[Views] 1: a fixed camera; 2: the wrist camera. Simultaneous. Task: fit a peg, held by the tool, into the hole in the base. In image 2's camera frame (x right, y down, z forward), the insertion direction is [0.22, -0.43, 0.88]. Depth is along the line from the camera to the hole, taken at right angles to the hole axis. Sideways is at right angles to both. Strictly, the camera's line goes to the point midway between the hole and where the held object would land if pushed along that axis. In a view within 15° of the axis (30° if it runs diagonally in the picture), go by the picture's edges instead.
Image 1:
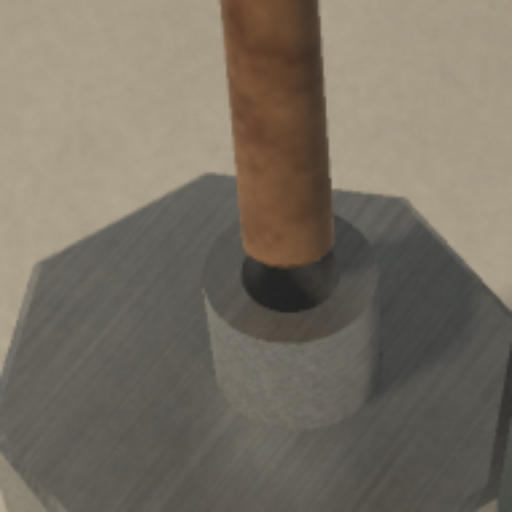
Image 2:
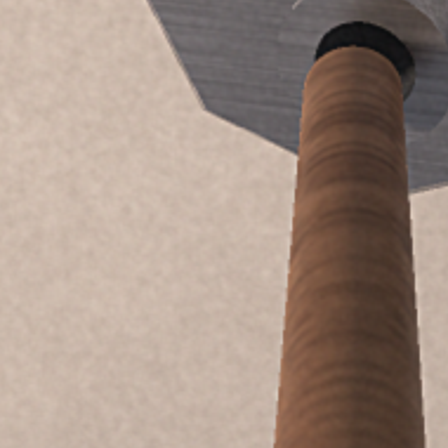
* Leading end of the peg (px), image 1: (289, 249)
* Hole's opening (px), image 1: (290, 273)
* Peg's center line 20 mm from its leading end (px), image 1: (272, 42)
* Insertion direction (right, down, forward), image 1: [-0.07, 0.50, 0.86]
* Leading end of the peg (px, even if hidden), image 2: (353, 90)
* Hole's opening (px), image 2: (365, 67)
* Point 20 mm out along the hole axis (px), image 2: (289, 199)
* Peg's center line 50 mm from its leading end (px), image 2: (350, 377)
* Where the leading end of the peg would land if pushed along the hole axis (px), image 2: (365, 68)
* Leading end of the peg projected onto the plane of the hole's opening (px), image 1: (291, 273)
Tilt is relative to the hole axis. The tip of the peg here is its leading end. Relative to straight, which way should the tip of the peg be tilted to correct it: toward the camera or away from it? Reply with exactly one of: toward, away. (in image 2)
toward
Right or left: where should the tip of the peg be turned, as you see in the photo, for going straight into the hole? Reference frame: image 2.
right
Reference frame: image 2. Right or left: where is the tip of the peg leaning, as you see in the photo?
left
